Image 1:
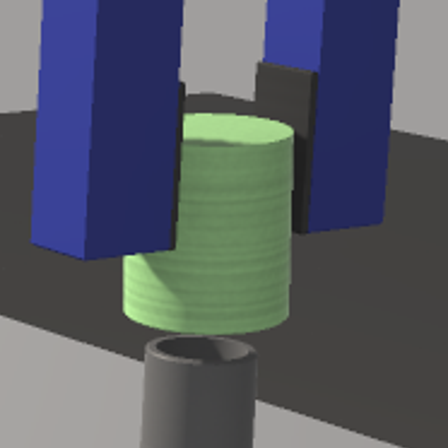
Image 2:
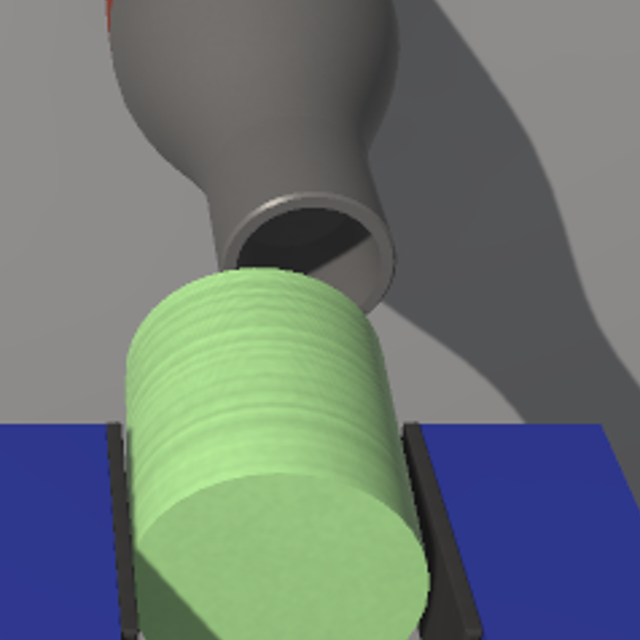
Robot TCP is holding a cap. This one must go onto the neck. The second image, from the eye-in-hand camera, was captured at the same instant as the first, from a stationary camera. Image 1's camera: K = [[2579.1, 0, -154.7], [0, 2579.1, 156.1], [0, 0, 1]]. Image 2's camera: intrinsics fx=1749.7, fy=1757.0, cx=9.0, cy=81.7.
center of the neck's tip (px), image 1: (201, 348)
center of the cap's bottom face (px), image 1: (205, 312)
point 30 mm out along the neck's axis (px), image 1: (214, 123)
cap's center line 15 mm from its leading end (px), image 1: (208, 198)
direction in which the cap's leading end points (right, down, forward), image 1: [0.01, 0.98, 0.21]
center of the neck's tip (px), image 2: (308, 268)
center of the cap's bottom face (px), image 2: (253, 371)
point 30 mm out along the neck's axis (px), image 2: (369, 523)
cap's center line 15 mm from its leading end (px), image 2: (267, 499)
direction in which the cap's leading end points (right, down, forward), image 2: [0.06, -0.49, 0.87]
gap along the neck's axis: 6.6 mm
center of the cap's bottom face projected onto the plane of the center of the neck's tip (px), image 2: (245, 322)
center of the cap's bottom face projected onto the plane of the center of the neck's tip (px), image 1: (203, 363)
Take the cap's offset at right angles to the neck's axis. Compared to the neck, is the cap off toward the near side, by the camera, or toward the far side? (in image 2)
Toward the far side, 4.3 mm.
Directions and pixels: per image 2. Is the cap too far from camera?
Yes
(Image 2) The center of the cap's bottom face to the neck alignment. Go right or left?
right
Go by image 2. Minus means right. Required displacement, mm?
-6.1 mm
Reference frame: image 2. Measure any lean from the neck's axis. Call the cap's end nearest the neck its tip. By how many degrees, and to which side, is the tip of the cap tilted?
3° to the right
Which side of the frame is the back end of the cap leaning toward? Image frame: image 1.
Left
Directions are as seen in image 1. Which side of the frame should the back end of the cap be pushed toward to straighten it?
Right
